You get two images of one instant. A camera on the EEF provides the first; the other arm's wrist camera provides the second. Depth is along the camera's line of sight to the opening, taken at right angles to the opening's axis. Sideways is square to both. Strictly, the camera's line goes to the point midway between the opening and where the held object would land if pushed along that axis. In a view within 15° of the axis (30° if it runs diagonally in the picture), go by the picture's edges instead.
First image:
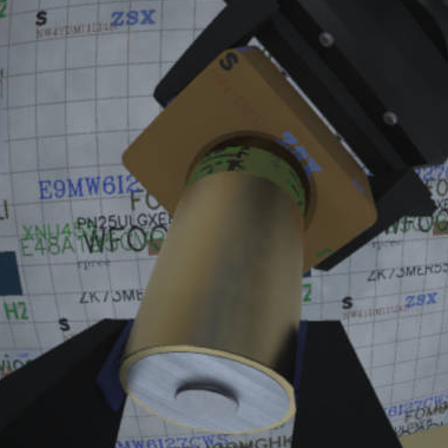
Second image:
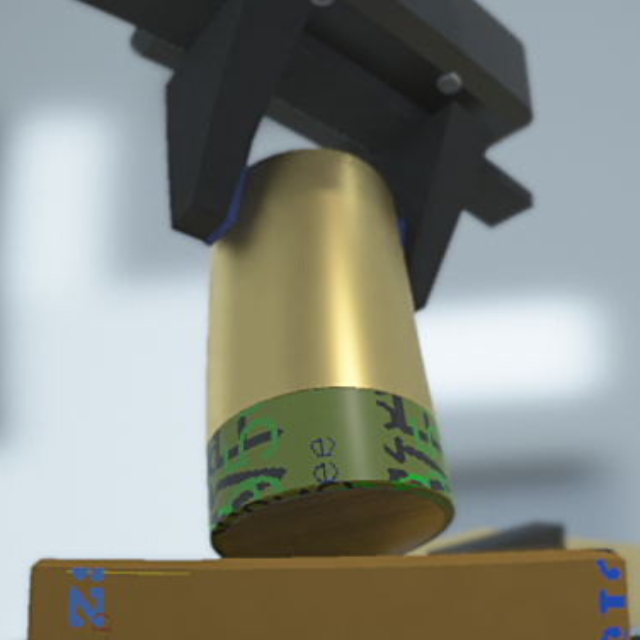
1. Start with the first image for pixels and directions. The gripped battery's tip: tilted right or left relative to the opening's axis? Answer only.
left
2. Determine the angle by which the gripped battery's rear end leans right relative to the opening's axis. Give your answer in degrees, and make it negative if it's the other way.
7
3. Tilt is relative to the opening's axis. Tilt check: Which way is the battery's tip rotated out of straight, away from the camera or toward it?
The tip is rotated 12° toward the camera.
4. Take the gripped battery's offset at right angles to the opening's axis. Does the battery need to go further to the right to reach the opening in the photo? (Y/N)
Y
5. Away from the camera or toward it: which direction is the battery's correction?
Away from the camera.
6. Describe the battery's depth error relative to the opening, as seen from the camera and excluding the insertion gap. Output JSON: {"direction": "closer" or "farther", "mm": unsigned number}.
{"direction": "closer", "mm": 1.7}
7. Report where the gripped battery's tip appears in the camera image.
(245, 197)
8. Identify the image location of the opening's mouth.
(249, 196)
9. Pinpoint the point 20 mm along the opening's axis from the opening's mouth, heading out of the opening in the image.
(236, 226)
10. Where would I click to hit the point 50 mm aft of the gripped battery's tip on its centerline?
(215, 349)
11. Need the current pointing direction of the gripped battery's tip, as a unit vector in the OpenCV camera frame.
[-0.01, -0.63, 0.78]
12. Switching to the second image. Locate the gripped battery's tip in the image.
(334, 537)
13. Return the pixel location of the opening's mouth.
(325, 582)
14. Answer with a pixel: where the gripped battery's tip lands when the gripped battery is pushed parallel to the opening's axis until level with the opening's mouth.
(333, 581)
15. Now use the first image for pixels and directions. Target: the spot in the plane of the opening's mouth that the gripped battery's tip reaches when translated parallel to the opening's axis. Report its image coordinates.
(248, 190)
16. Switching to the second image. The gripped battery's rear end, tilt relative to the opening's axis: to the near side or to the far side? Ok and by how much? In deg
far side, 11°
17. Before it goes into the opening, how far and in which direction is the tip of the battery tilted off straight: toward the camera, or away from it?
11° toward the camera
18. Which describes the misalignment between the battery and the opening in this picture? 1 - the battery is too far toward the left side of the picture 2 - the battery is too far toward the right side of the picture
2
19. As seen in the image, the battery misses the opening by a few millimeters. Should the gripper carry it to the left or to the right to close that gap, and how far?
To the left, 1.1 mm
